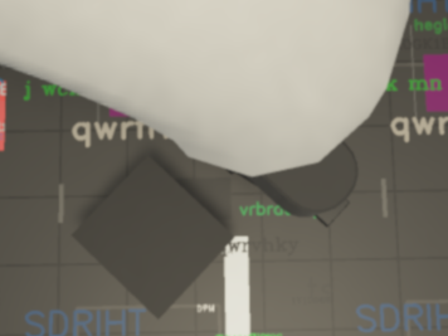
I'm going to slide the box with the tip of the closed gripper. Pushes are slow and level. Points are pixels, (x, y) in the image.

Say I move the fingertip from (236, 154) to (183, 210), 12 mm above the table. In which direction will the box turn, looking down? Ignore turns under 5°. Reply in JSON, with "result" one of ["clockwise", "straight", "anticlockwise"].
{"result": "straight"}
